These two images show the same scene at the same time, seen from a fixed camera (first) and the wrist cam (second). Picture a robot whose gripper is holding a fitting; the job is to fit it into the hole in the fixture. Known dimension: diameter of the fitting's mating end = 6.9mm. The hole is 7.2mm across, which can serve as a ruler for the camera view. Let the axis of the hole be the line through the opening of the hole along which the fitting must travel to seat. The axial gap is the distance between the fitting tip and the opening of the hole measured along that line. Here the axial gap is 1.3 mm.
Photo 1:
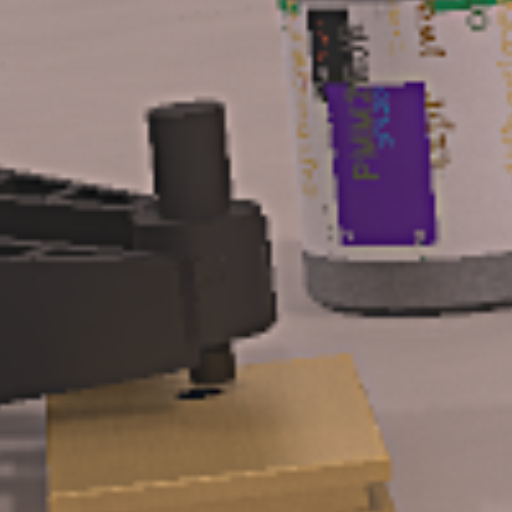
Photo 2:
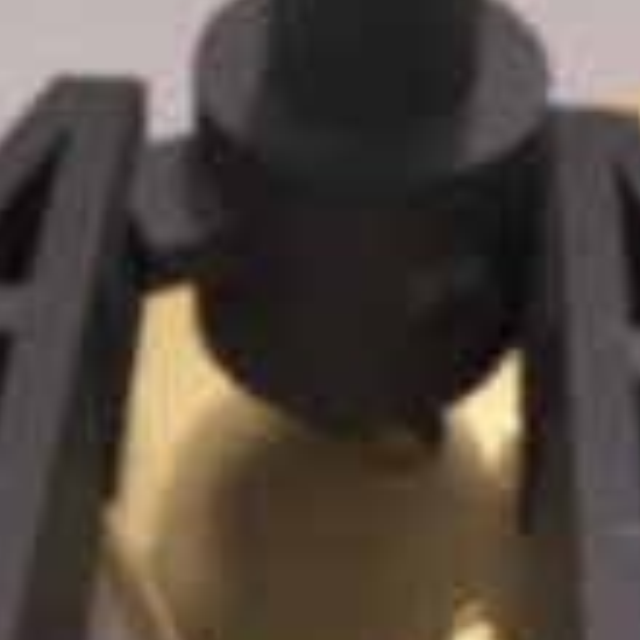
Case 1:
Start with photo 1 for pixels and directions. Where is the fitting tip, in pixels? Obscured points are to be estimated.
(213, 380)
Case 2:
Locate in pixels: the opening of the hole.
(199, 393)
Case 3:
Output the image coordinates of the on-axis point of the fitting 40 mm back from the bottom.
(185, 115)
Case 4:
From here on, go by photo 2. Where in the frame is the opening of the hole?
(389, 431)
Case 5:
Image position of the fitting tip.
(348, 398)
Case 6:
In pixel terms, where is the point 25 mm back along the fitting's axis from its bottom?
(370, 71)
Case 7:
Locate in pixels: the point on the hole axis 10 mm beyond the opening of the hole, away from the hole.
(397, 311)
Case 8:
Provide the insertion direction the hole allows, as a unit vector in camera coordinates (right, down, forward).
[0.02, 0.75, 0.66]
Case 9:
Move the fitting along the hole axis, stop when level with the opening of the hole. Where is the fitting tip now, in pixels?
(348, 413)
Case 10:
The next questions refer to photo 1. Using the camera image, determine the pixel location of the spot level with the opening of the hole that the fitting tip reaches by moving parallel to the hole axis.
(214, 389)
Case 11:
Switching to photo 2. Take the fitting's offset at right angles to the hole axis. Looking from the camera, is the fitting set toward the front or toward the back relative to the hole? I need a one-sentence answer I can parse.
It is set toward the back.
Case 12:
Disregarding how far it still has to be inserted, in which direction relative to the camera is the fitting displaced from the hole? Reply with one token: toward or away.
away
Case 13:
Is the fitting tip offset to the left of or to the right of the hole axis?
Left
